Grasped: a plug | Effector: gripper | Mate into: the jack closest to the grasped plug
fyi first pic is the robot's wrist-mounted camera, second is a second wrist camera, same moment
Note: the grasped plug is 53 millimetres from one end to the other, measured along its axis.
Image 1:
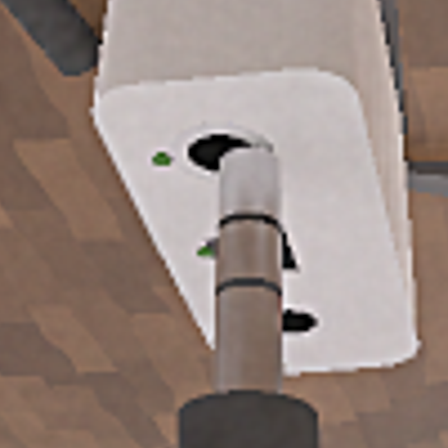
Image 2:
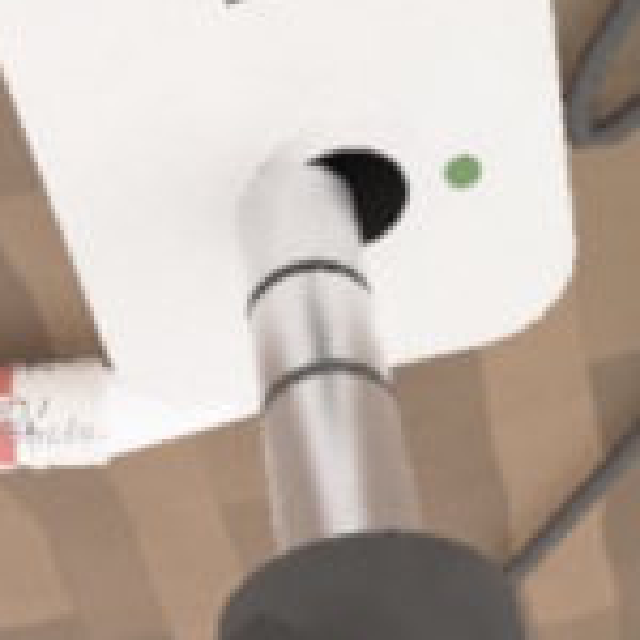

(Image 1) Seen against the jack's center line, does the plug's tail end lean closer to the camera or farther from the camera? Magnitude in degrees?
Closer, 1°
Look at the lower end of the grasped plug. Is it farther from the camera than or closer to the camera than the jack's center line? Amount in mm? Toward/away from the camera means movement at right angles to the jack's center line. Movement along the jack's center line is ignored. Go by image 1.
Farther, 0.2 mm
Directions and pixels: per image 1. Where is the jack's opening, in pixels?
[221, 153]
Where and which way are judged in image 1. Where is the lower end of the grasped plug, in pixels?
[250, 157]
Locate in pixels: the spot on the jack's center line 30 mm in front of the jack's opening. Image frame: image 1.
[210, 415]
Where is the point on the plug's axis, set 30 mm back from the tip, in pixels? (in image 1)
[248, 418]
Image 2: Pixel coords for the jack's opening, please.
[344, 200]
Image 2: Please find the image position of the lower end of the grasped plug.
[290, 203]
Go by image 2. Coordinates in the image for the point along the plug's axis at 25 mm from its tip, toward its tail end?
[349, 540]
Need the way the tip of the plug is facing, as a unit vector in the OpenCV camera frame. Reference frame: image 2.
[0.04, -0.73, 0.69]
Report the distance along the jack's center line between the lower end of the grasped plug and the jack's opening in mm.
0.2 mm
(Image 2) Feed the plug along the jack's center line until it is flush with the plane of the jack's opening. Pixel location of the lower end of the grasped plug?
[290, 201]
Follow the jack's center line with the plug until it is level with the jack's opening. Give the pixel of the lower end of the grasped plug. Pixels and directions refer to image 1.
[250, 156]
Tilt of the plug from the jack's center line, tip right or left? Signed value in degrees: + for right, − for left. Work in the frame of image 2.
1
